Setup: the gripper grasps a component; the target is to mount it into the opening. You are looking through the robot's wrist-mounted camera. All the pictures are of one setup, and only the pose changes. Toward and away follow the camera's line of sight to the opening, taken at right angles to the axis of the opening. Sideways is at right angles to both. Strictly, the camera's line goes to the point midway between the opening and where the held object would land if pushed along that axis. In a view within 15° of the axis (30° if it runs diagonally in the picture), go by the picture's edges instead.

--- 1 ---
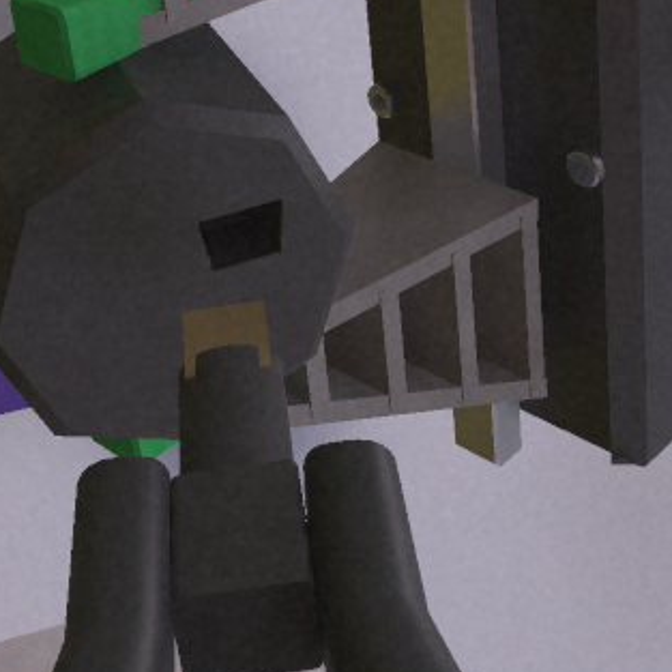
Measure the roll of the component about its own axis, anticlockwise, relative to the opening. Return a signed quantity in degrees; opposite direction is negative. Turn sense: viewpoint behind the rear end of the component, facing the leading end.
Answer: +1

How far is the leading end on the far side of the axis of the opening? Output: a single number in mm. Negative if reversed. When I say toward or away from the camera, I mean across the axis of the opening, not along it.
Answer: +2.3
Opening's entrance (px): [243, 237]
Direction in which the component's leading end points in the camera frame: [-0.05, -0.34, 0.94]
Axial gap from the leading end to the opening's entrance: 7.2 mm

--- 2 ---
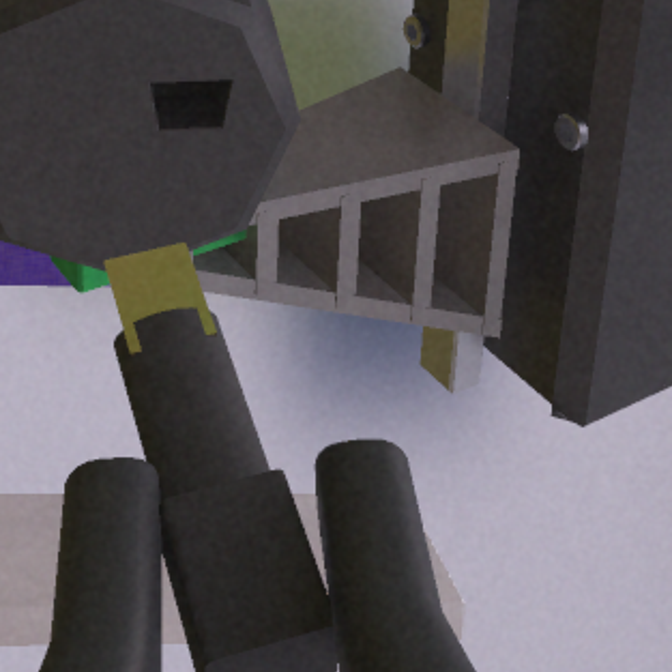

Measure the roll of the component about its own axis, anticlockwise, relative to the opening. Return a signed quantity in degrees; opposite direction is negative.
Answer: +4
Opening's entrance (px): [190, 105]
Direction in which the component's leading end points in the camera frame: [-0.29, -0.61, 0.74]
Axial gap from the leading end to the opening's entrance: 28.4 mm

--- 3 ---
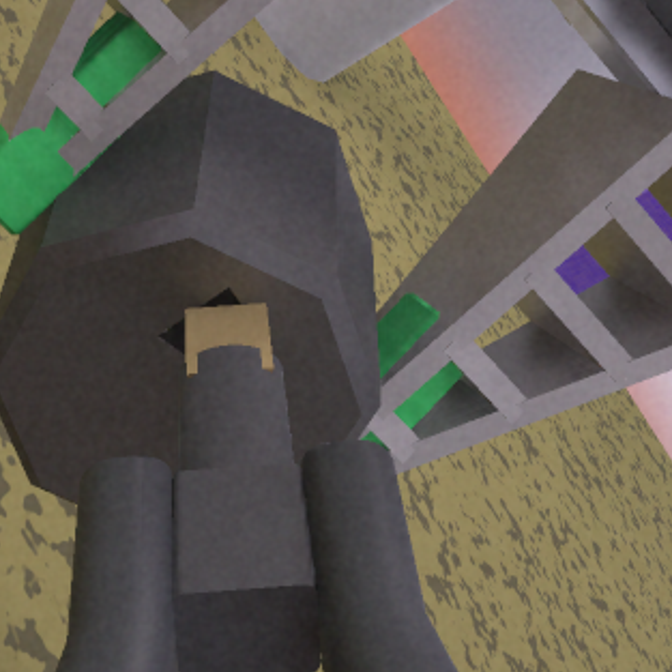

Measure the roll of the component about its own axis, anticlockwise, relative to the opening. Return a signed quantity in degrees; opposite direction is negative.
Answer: -37

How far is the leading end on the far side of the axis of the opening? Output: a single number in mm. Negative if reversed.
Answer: -1.3
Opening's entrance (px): [213, 333]
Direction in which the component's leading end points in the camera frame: [-0.05, -0.34, 0.94]
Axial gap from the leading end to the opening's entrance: 0.6 mm

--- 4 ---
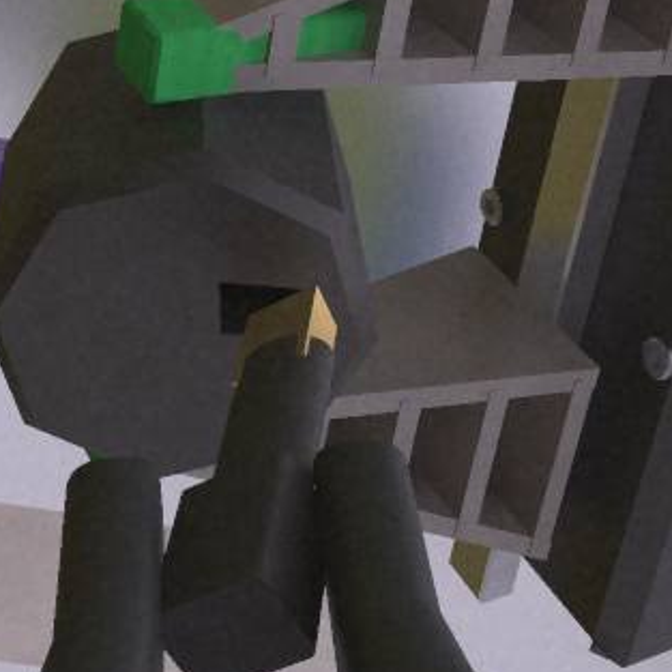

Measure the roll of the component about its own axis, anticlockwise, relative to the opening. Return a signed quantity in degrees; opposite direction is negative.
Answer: +41

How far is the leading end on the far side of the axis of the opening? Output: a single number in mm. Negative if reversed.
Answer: -1.5
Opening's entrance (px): [260, 311]
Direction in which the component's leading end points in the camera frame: [0.15, -0.38, 0.91]
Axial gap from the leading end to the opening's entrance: 3.4 mm

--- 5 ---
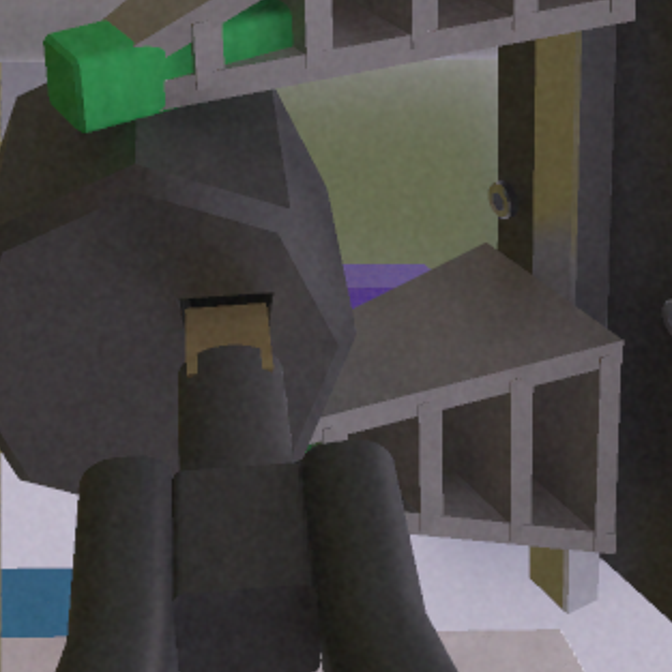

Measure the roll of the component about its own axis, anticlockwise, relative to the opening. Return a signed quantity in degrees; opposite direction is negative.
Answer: 0

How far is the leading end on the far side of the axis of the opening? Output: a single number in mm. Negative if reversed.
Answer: 0.0
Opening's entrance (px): [226, 323]
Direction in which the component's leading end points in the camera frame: [-0.05, -0.34, 0.94]
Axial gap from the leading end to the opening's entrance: 0.5 mm

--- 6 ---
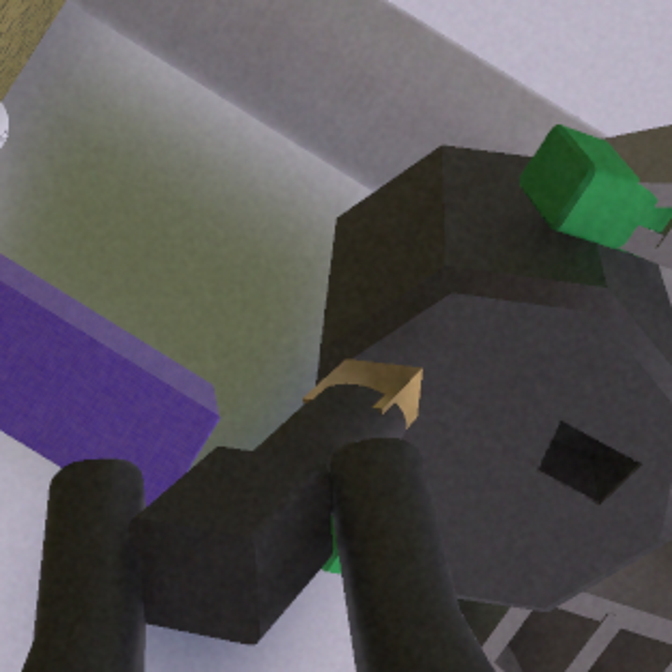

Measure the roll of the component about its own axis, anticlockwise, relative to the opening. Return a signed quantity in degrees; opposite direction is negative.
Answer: +34

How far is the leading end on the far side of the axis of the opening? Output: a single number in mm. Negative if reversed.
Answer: -11.7
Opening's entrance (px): [584, 465]
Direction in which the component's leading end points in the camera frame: [0.44, -0.11, 0.89]
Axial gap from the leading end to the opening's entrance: 4.1 mm

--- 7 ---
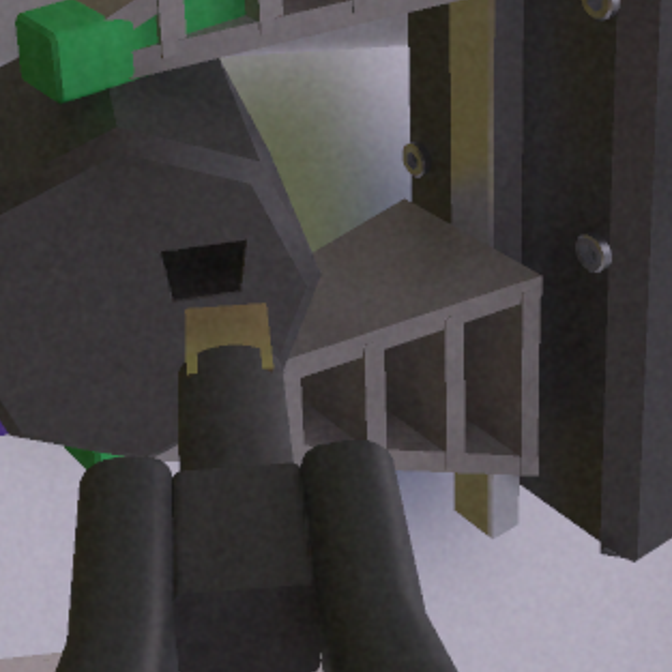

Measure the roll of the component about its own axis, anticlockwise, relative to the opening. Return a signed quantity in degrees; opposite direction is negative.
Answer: 0

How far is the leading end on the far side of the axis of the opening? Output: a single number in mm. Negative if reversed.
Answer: -1.3
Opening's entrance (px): [204, 271]
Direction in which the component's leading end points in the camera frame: [-0.05, -0.34, 0.94]
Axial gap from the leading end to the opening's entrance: 12.3 mm

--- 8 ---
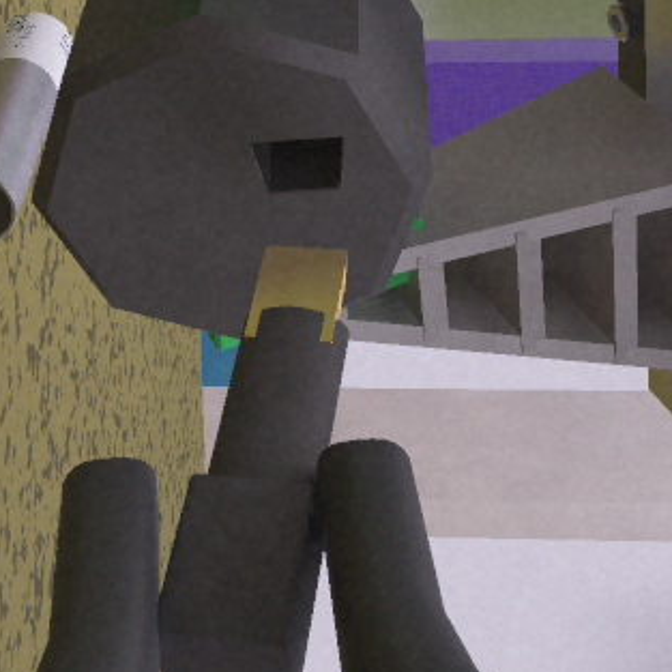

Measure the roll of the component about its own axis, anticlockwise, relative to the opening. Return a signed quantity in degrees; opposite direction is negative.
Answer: 0

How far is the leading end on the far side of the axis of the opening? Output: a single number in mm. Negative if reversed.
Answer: +4.6
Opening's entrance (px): [299, 166]
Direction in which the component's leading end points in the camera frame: [0.19, -0.61, 0.77]
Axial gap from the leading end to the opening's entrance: 8.6 mm
